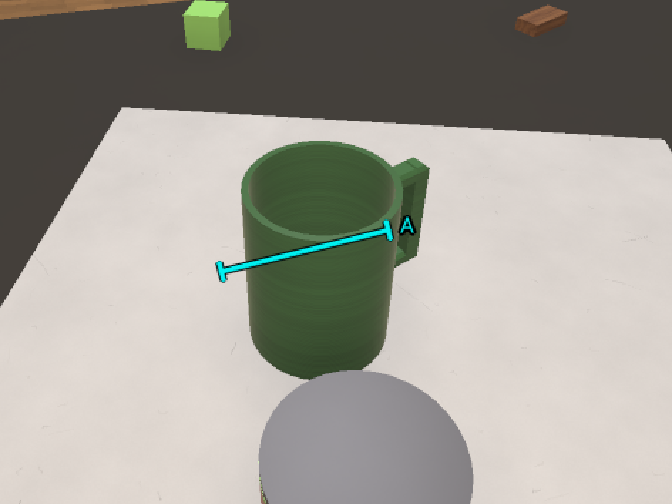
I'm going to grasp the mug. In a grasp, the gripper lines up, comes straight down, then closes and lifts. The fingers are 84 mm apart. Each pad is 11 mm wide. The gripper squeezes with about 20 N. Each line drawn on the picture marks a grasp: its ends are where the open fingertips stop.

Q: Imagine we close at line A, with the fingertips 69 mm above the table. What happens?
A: A finger hits the mug on the way in.
